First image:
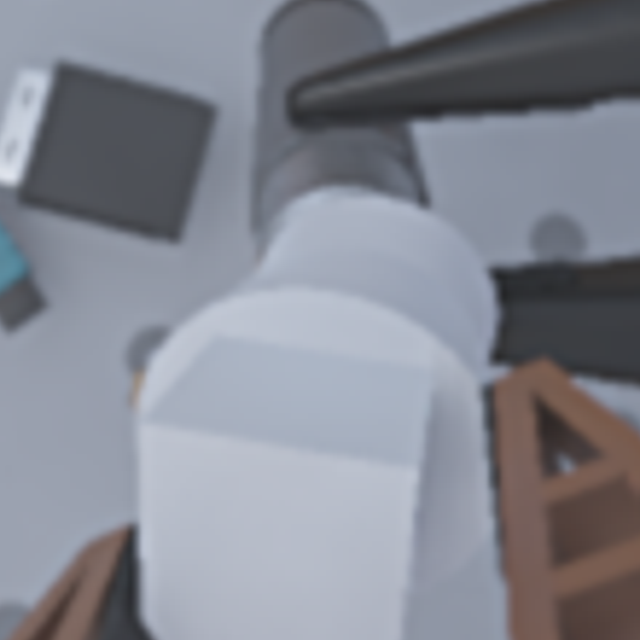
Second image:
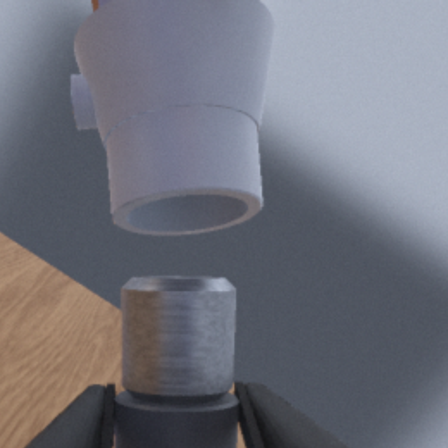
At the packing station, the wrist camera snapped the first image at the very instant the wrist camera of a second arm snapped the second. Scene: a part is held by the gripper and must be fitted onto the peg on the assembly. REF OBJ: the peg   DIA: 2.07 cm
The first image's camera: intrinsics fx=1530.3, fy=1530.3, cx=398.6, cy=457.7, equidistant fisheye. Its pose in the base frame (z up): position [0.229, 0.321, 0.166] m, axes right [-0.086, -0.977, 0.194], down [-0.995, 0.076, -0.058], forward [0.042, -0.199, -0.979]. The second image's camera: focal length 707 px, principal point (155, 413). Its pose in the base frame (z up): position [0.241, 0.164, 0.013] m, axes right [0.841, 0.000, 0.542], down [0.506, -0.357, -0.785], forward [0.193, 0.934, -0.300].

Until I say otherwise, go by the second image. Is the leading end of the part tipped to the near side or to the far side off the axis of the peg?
Near side
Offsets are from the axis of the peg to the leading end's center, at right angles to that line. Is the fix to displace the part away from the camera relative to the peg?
Yes
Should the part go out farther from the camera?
Yes
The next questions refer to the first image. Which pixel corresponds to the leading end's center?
(376, 306)
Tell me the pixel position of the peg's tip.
(345, 277)
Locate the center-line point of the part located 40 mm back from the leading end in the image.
(290, 523)
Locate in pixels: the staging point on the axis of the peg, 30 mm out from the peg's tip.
(356, 395)
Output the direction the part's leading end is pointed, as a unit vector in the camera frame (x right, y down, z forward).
[0.17, -0.55, 0.82]
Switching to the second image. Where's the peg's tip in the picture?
(179, 277)
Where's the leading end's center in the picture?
(187, 214)
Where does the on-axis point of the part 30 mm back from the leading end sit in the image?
(173, 43)
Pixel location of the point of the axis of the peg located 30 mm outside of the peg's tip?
(182, 98)
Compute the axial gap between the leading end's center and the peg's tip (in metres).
0.0107 m
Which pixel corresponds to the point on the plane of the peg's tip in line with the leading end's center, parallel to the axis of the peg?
(185, 277)
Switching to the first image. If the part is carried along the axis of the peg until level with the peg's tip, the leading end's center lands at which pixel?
(371, 269)
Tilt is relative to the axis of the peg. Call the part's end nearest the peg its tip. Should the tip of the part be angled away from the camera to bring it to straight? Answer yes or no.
yes
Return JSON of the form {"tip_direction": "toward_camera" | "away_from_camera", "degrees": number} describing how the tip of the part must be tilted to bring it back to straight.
{"tip_direction": "away_from_camera", "degrees": 3.5}
